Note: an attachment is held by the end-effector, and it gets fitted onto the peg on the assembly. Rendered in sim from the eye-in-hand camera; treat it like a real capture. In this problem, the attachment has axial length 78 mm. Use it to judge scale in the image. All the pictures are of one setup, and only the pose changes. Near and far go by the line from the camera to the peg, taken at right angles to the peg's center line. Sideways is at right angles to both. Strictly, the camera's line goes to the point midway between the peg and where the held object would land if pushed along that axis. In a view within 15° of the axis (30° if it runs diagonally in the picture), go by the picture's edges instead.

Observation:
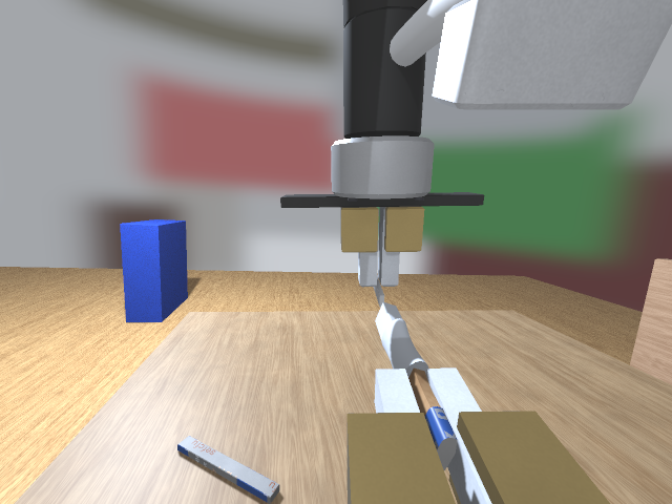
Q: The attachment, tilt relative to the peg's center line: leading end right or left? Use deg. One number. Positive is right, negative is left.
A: -2

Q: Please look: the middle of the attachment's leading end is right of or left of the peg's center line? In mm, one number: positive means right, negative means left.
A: -0.4

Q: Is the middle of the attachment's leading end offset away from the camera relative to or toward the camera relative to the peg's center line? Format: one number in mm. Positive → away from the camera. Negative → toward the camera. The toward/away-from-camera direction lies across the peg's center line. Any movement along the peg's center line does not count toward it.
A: 1.2

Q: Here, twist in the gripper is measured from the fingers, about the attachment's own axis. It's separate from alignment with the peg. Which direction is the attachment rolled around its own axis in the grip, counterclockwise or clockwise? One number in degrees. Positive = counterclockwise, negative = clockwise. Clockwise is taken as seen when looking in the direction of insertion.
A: -20

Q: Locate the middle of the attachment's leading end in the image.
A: (385, 313)

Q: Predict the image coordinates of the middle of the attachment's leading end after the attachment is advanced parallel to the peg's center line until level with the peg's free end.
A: (381, 303)

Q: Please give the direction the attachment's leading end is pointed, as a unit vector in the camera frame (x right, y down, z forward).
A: [-0.03, -0.28, 0.96]

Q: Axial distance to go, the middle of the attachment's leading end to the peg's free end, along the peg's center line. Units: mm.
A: 11.7 mm

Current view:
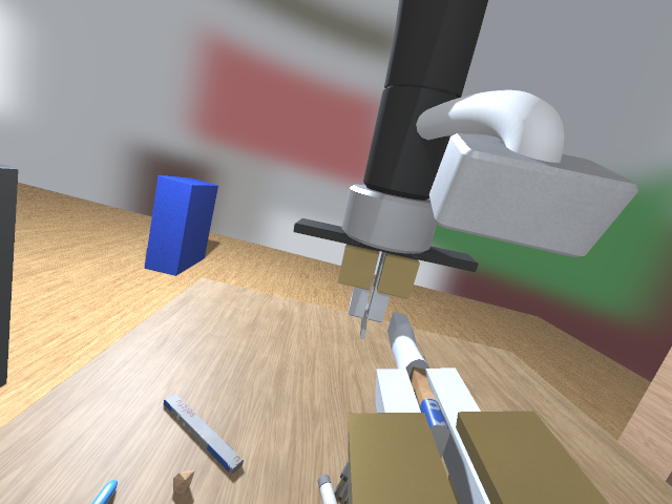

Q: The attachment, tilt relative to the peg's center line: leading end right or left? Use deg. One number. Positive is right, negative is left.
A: -3

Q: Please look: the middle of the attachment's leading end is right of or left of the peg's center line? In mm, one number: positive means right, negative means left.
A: 19.5

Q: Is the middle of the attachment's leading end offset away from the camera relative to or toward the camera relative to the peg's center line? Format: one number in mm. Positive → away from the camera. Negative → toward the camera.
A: -19.7

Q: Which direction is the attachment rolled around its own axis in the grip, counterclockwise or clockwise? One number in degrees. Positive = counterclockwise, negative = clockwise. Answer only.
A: -14

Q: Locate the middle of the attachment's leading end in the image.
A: (396, 323)

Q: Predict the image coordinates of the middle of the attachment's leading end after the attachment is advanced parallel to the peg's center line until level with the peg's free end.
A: (394, 306)

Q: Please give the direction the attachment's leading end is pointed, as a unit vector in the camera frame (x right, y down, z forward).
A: [0.08, -0.17, 0.98]

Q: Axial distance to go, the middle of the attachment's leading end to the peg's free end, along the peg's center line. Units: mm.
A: 18.1 mm

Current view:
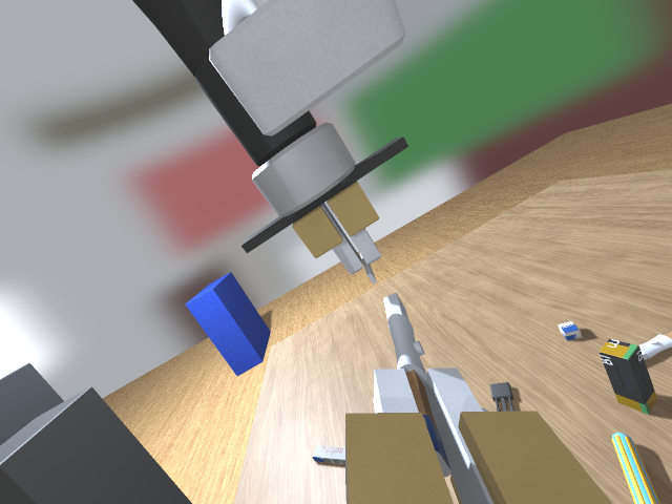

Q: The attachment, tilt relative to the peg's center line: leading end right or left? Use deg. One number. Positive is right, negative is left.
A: 6

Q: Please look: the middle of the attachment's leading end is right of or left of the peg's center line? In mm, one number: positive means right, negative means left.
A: 6.3

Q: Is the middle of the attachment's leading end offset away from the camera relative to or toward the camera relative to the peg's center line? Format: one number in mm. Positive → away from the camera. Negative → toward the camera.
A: 5.7

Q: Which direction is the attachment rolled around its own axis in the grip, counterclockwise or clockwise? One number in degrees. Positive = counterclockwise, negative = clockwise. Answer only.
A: 29

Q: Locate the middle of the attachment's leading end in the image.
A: (394, 303)

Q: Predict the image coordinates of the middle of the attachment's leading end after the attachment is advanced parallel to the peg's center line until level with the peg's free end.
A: (385, 282)

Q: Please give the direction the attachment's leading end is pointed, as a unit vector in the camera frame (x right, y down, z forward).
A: [0.05, -0.39, 0.92]

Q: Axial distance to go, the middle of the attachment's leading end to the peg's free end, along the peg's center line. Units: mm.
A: 23.8 mm

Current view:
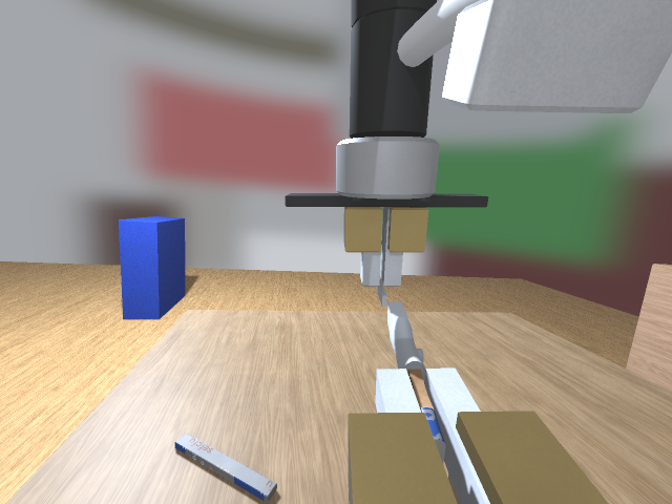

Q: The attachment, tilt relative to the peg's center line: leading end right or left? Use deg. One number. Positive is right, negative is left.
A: 4

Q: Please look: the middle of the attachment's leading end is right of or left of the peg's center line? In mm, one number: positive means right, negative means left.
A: 3.1

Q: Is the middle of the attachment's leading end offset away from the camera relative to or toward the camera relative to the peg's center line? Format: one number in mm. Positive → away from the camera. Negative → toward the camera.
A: 1.4

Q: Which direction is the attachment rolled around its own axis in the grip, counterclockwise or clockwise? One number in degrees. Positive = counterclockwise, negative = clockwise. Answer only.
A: 0

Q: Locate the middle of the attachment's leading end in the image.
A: (394, 311)

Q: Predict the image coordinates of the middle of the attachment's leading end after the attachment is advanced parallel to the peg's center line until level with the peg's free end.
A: (390, 301)

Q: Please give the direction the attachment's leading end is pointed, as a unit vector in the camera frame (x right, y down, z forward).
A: [0.06, -0.30, 0.95]

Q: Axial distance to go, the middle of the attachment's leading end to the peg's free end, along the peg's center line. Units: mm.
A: 11.9 mm

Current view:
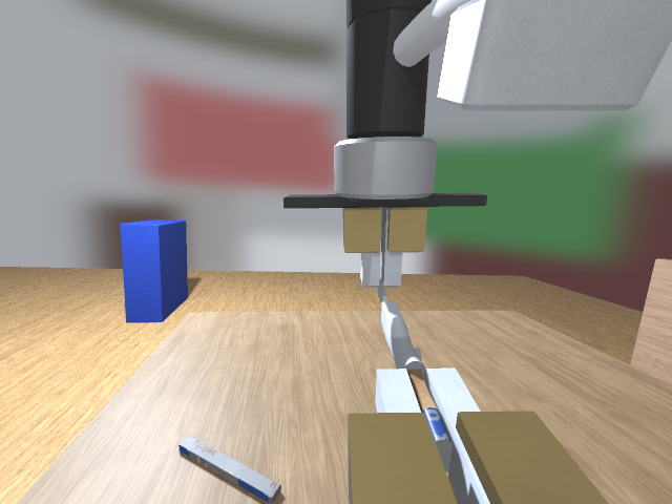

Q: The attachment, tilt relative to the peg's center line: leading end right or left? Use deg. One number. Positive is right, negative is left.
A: 0

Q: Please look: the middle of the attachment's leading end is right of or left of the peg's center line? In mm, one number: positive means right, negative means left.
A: 0.0

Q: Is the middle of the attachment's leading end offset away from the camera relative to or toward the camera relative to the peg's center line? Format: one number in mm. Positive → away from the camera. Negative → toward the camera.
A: 0.0

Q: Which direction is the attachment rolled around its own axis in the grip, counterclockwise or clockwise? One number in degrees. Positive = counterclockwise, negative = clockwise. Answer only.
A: 0

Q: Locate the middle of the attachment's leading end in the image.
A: (388, 311)

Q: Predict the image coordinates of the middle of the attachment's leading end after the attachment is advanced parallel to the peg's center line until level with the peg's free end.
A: (384, 301)

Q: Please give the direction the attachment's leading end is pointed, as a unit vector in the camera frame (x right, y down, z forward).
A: [0.00, -0.30, 0.95]

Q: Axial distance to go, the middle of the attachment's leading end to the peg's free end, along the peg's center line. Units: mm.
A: 11.5 mm

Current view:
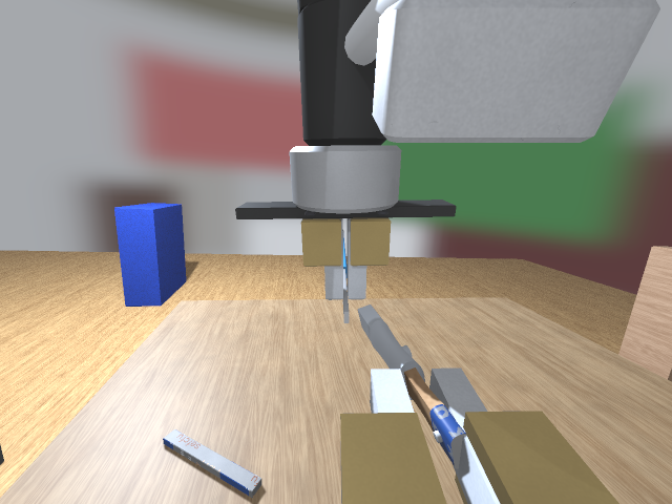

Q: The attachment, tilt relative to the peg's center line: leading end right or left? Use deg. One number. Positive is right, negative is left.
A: -14

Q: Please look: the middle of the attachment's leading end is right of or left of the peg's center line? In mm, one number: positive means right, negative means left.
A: 10.6

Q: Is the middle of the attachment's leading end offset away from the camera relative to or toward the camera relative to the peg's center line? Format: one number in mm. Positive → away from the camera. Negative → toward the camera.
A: -1.4

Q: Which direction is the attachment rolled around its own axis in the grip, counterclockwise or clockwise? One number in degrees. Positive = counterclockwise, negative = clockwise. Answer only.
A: 13

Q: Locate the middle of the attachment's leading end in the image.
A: (366, 316)

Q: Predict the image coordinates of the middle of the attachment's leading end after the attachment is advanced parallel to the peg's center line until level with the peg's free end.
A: (365, 313)

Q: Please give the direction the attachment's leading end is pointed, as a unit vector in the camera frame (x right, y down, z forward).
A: [-0.23, -0.26, 0.94]

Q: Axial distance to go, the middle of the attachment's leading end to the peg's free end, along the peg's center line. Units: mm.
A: 2.8 mm

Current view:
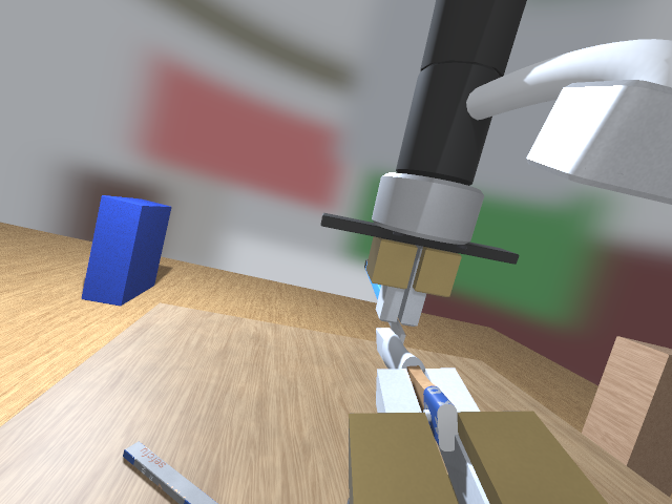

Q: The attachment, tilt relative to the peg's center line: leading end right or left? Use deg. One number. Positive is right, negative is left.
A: -7

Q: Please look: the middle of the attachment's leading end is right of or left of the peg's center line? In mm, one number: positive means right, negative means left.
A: -9.1

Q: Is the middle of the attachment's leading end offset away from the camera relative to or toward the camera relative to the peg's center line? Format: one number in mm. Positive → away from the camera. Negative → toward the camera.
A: -6.8

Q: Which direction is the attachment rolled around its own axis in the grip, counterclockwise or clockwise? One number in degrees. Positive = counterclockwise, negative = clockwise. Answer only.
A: 2

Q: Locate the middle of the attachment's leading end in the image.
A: (383, 338)

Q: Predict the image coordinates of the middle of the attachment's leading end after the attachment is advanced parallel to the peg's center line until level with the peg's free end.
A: (382, 335)

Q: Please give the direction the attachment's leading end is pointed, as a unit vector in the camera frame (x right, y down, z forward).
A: [-0.05, 0.01, 1.00]

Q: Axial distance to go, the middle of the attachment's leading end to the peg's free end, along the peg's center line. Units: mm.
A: 3.1 mm

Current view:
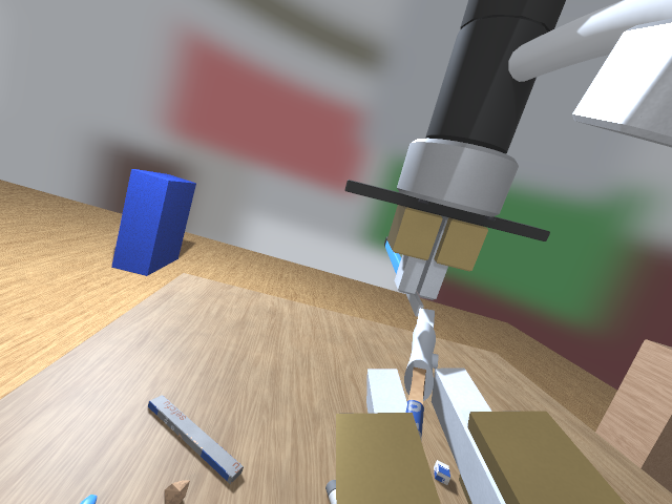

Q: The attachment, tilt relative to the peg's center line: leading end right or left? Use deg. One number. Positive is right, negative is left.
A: 14

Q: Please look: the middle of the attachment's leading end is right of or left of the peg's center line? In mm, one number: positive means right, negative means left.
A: 1.3

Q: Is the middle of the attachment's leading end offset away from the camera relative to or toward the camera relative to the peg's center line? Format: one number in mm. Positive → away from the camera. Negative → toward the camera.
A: 1.2

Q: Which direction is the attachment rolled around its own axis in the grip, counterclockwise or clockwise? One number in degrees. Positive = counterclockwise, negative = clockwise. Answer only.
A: -1

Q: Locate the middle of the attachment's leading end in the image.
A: (426, 319)

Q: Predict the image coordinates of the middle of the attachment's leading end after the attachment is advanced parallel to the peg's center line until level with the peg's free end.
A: (422, 311)

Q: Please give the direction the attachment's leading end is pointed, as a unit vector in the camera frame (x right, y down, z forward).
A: [0.35, -0.22, 0.91]

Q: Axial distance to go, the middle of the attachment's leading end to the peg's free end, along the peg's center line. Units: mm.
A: 8.4 mm
